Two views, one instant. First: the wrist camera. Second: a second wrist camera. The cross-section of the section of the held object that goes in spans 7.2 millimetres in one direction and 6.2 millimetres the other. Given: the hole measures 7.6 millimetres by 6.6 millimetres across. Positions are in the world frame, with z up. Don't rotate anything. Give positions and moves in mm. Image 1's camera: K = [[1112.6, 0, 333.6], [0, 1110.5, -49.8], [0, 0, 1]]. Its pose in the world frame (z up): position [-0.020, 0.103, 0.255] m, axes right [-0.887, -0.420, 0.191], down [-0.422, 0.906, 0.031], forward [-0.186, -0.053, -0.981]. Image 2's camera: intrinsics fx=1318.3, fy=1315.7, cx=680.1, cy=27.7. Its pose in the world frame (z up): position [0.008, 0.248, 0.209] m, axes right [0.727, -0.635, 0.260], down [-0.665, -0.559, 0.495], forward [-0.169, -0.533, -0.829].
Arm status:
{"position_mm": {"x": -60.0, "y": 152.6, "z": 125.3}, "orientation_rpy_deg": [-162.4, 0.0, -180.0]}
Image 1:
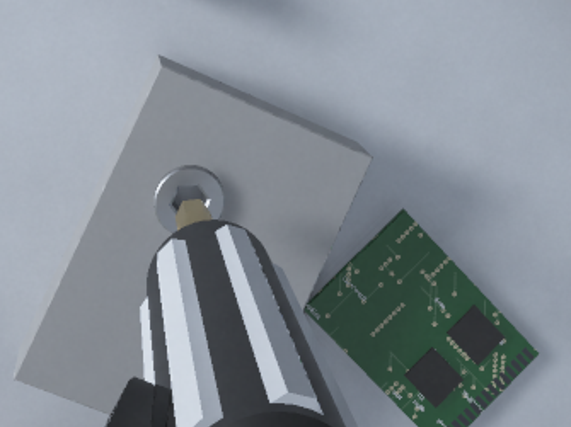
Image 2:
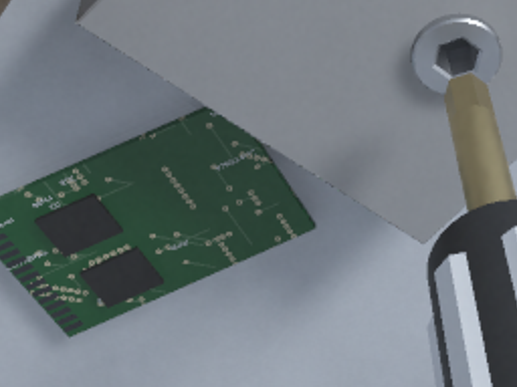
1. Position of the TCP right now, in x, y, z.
{"x": -60.0, "y": 152.6, "z": 125.3}

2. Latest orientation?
[-162.4, 0.0, -180.0]
